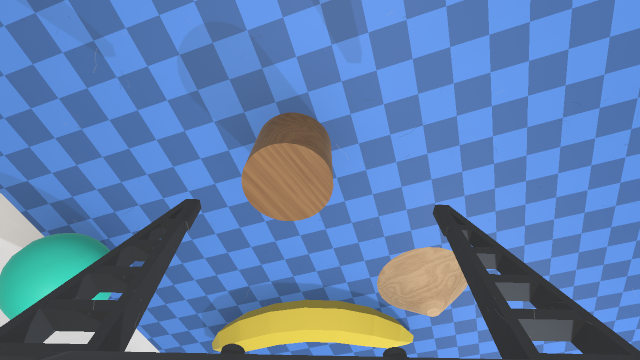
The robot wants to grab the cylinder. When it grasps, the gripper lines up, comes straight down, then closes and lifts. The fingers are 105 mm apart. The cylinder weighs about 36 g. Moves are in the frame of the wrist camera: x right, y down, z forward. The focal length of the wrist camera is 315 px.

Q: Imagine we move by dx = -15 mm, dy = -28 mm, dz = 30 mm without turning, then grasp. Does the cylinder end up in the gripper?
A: Yes.

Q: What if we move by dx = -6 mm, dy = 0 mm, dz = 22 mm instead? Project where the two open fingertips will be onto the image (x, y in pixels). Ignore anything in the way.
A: [205, 200] and [407, 205]

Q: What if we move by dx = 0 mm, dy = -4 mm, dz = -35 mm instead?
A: [163, 198] and [470, 205]

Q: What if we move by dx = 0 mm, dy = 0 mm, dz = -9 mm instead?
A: [192, 205] and [440, 210]
